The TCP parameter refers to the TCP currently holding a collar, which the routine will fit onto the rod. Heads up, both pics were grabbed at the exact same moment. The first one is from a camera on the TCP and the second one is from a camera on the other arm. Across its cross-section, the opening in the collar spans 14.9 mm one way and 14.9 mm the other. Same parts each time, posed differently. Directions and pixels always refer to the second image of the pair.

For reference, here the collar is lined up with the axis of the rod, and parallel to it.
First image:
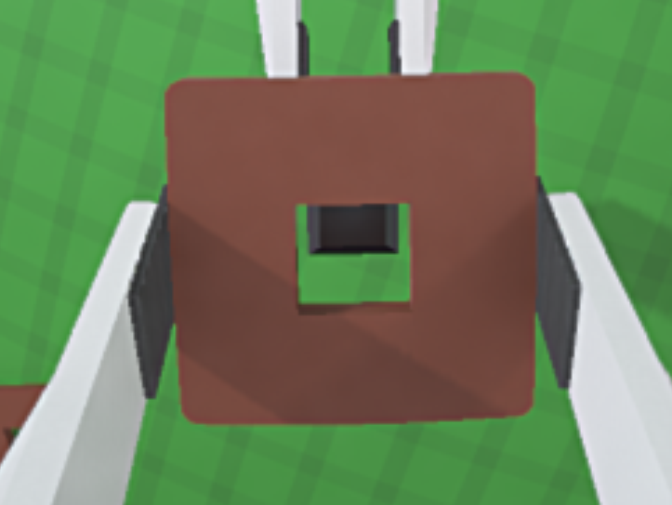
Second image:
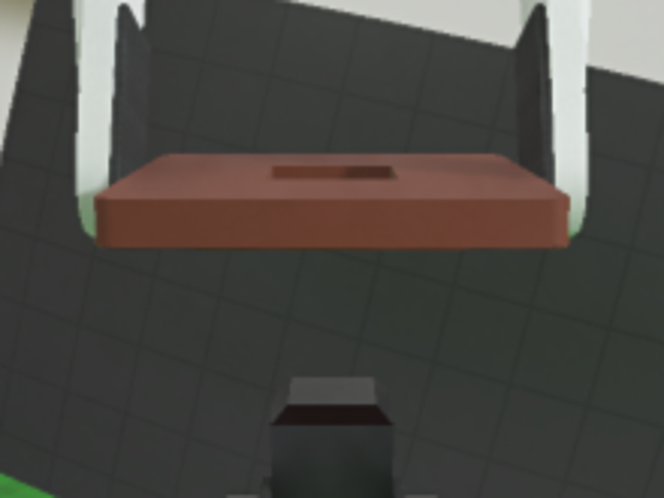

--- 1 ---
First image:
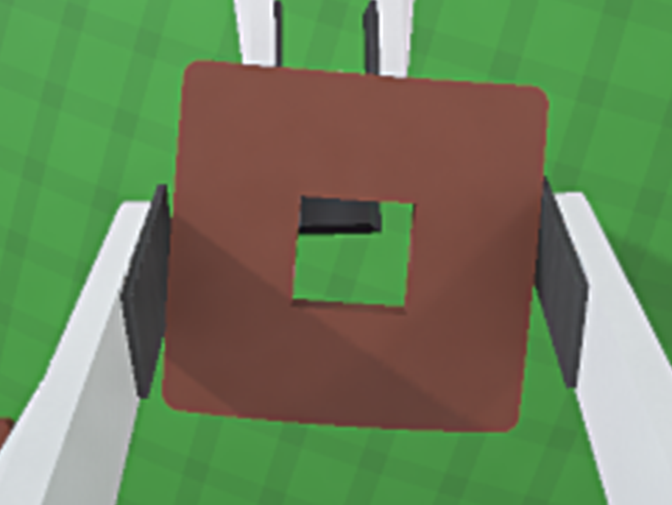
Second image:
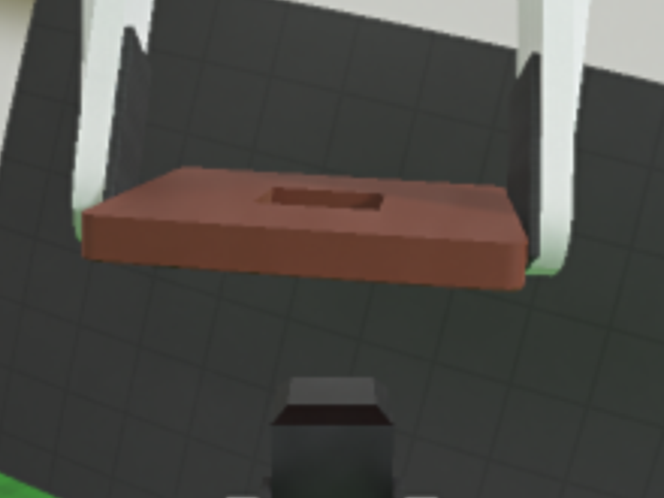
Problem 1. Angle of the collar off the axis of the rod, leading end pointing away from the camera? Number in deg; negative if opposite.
0
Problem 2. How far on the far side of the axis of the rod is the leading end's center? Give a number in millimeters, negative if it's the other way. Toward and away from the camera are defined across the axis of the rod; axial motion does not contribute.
5.6
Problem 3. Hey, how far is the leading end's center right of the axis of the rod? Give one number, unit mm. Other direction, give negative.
-1.4
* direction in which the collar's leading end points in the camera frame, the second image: [-0.05, 0.99, 0.14]

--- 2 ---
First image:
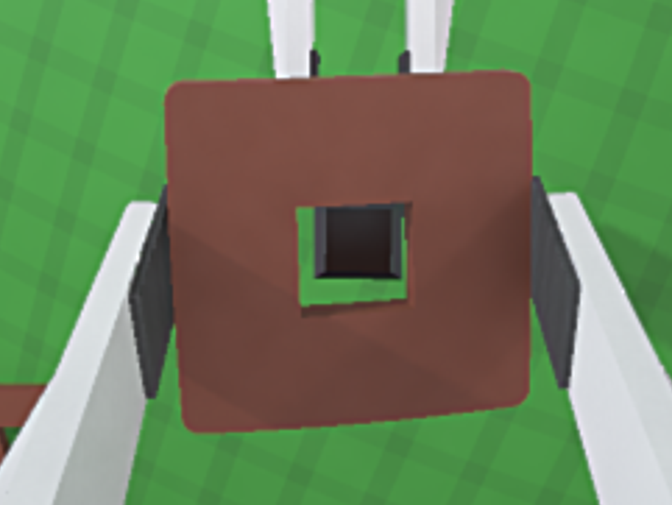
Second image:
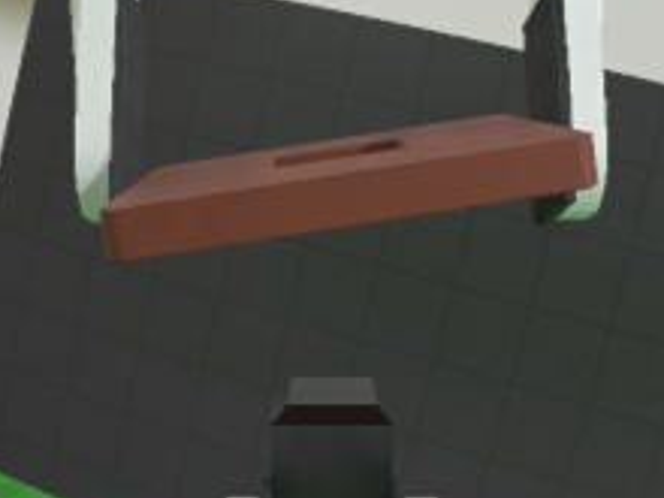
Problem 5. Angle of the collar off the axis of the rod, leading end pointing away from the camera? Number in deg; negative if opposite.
0
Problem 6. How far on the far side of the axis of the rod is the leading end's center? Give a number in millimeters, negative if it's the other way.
-4.8
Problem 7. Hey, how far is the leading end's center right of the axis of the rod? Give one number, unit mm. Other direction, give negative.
1.5
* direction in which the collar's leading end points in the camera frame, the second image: [0.15, 0.98, 0.12]

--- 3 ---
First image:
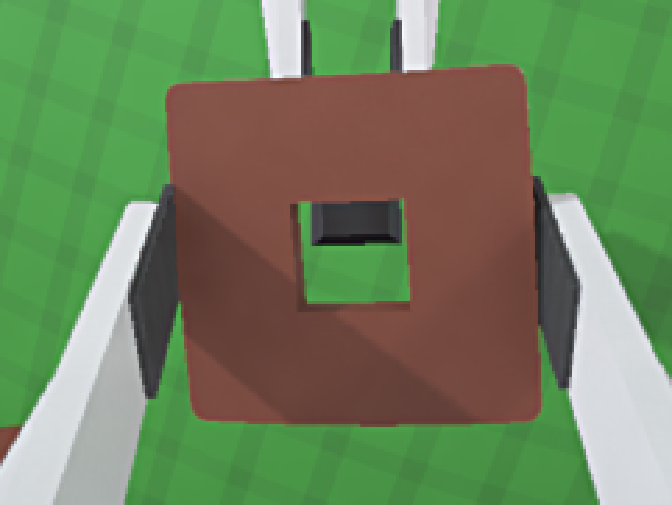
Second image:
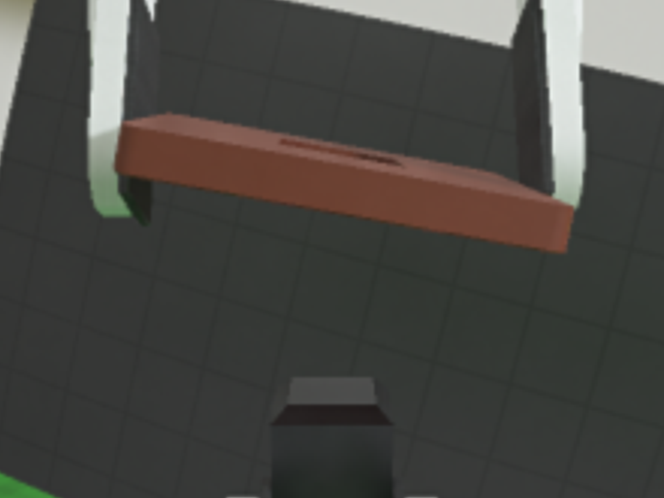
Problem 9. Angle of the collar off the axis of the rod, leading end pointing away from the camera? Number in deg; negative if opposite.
-2
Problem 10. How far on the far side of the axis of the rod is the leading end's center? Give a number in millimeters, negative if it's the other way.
3.3
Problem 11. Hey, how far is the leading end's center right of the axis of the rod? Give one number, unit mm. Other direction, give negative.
0.1
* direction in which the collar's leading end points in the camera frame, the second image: [-0.18, 0.98, 0.09]

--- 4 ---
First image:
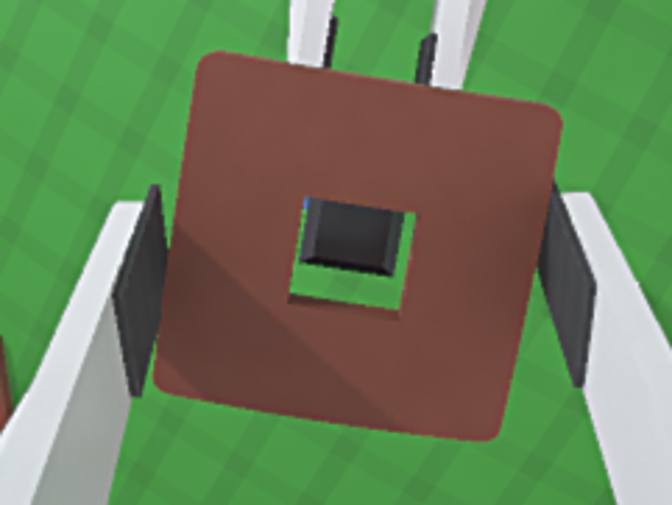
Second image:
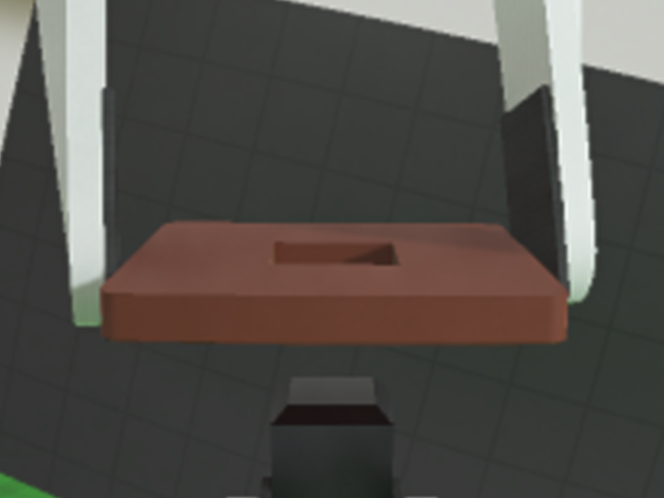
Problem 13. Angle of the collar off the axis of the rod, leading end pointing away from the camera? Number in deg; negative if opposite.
0
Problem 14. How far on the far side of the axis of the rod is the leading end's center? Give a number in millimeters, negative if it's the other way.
0.1
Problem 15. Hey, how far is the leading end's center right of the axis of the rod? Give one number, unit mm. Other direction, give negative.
0.2
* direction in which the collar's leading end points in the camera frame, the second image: [-0.01, 0.99, 0.12]
